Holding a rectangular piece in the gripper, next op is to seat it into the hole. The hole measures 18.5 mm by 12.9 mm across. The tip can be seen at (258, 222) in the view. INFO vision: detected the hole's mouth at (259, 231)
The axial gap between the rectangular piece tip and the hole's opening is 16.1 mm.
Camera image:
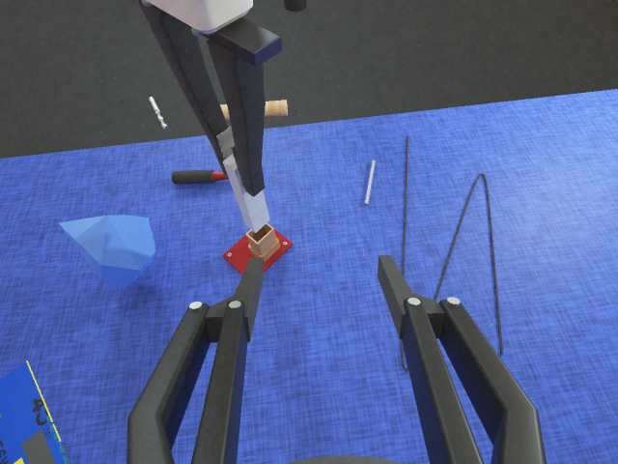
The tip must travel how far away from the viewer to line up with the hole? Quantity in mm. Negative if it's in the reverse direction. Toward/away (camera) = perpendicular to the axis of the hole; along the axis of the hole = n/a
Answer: 1
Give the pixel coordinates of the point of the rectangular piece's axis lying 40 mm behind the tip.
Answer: (249, 195)
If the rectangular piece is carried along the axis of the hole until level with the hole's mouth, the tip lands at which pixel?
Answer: (261, 232)
